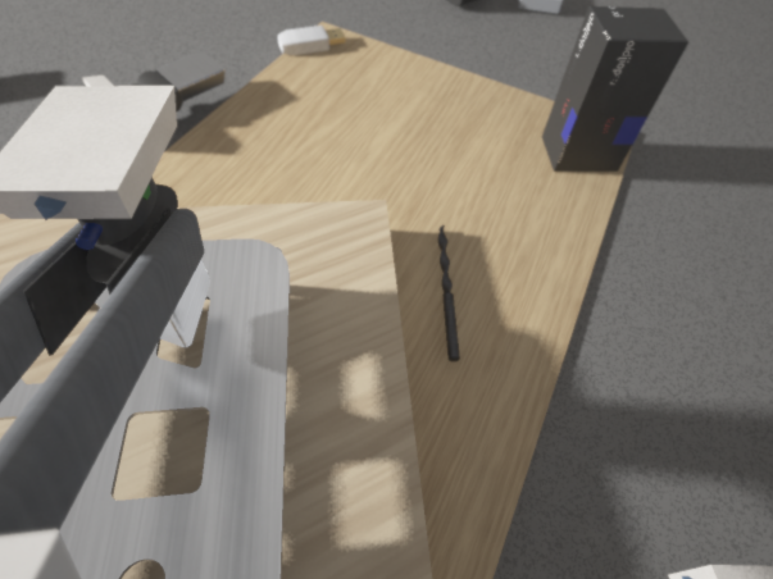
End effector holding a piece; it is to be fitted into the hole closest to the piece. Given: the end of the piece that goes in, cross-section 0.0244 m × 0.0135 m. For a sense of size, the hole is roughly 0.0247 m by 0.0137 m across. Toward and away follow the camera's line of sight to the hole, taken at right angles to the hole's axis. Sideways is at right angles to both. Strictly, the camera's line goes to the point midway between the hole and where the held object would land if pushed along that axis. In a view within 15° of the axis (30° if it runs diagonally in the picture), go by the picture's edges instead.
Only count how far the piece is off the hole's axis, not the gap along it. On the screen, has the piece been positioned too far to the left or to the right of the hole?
It has been positioned too far to the right.
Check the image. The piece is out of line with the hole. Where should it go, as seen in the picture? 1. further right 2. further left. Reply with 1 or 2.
2
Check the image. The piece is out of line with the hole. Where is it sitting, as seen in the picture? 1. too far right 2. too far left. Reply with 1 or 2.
1
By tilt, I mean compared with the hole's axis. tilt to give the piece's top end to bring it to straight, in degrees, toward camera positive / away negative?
+6°
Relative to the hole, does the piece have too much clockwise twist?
Yes.
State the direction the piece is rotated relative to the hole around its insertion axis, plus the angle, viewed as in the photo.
clockwise, 6°
